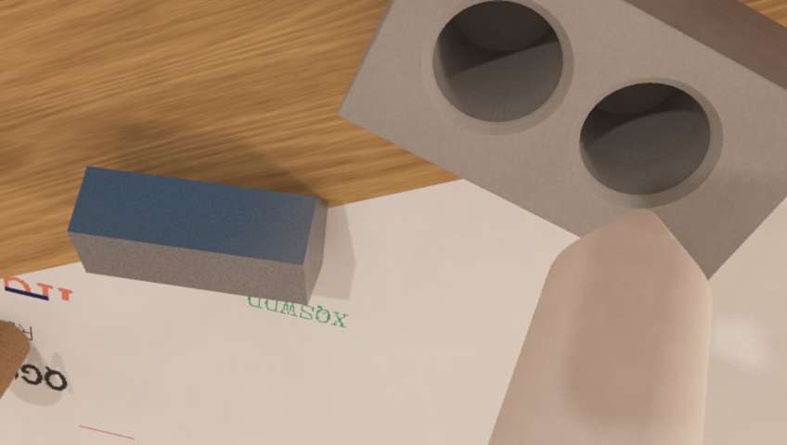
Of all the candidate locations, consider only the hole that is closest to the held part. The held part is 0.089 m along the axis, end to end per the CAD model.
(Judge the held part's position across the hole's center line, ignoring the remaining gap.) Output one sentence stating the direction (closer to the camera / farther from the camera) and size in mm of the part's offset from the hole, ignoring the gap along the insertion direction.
The part is 10 mm closer to the camera.

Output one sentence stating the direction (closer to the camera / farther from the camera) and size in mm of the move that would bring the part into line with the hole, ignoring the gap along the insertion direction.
Move it 10 mm farther from the camera.

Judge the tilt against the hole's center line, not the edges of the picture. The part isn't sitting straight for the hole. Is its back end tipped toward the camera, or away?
Toward

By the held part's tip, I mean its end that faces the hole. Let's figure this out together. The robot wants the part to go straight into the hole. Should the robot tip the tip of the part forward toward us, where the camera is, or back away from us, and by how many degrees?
Forward toward us, 4 degrees.

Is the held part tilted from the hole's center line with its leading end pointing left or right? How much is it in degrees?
right, 11°

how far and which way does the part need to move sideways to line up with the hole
3 mm right

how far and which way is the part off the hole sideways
3 mm left

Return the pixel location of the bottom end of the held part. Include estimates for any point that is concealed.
x=642, y=224

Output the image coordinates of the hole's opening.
x=644, y=145

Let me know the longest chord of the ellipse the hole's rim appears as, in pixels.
133 px

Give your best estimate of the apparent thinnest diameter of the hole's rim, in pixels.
111 px

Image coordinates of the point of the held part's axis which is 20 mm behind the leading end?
x=625, y=301

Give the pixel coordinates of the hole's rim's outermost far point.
x=654, y=198

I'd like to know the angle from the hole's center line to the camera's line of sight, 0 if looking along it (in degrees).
29°

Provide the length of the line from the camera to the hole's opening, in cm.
17.6 cm

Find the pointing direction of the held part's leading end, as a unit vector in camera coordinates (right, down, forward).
[0.34, -0.51, 0.79]

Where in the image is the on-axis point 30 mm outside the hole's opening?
x=662, y=230

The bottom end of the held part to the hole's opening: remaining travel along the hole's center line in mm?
43 mm

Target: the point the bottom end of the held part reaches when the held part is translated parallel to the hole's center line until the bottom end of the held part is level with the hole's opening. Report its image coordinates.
x=620, y=102

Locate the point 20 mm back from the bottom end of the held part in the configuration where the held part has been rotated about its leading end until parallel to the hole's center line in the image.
x=656, y=307
